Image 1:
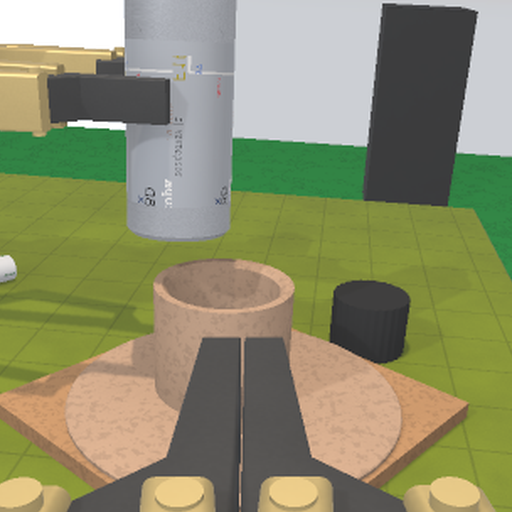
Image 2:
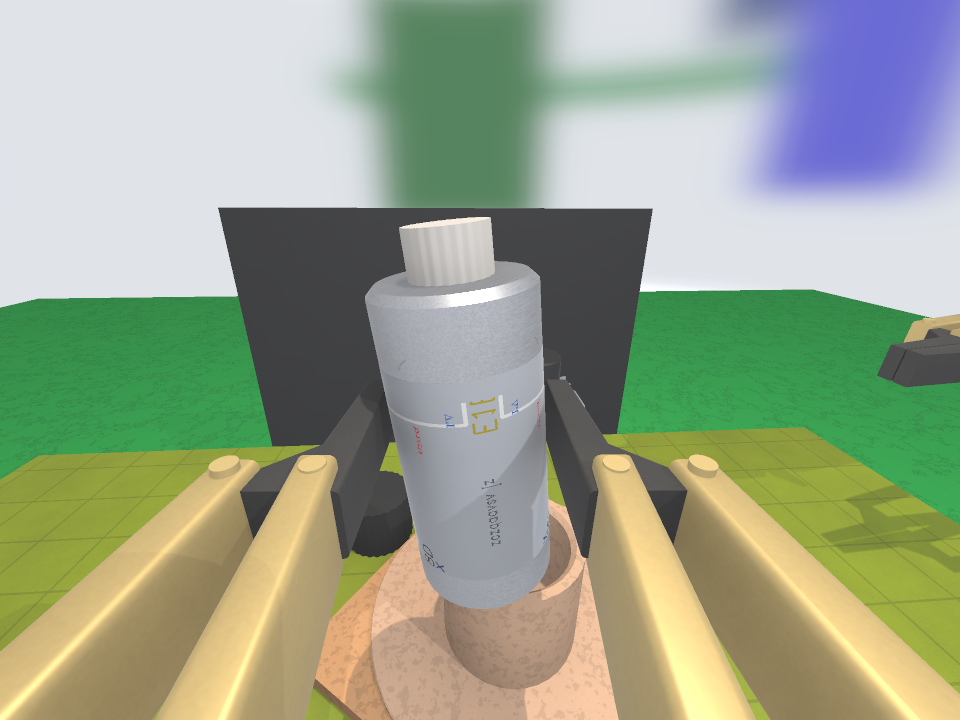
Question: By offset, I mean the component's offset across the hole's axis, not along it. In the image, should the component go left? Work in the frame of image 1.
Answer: No
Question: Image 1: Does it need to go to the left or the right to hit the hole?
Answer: right
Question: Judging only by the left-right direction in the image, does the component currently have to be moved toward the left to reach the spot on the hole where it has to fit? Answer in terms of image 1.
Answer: No
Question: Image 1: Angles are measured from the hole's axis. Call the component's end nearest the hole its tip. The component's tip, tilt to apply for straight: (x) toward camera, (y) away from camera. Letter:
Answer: y
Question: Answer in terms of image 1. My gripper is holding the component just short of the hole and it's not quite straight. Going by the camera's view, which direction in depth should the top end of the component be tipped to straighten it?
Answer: Toward the camera
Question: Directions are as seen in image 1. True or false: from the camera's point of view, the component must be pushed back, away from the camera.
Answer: False
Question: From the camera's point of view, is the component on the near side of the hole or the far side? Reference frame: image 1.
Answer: The far side.
